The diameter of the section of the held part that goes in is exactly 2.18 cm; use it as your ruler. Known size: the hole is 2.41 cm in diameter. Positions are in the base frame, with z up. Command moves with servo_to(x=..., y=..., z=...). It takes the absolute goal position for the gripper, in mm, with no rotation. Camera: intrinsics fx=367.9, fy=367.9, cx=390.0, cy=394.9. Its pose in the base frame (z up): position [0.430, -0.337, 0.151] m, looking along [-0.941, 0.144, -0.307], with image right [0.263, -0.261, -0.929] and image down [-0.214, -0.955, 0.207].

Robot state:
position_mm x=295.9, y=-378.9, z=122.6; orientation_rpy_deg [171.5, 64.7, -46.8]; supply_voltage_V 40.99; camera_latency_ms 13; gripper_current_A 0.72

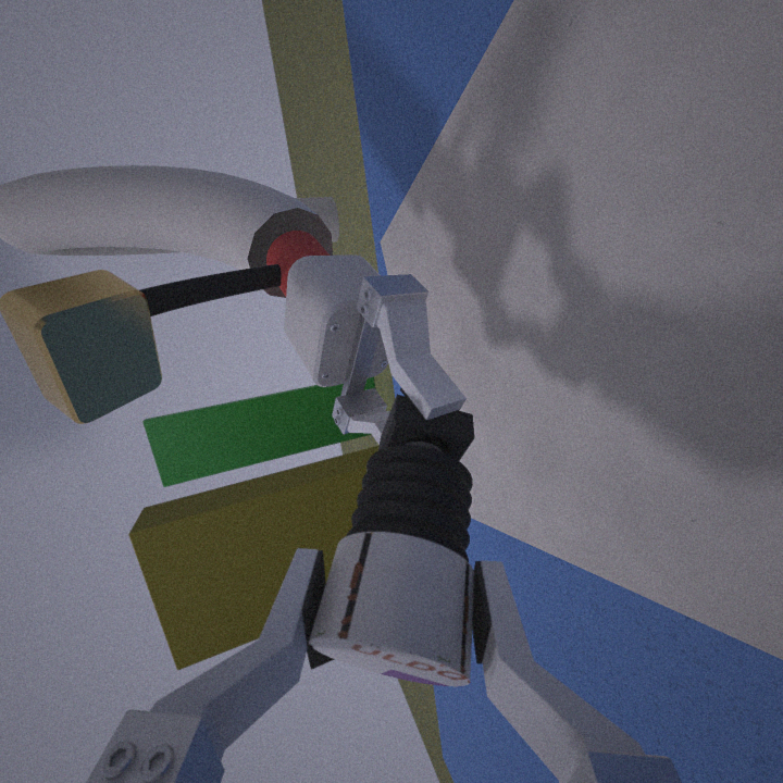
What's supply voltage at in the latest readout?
40.99 V
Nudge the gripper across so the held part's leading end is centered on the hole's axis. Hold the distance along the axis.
servo_to(x=294.4, y=-381.3, z=120.5)
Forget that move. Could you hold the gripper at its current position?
servo_to(x=295.9, y=-378.9, z=122.6)
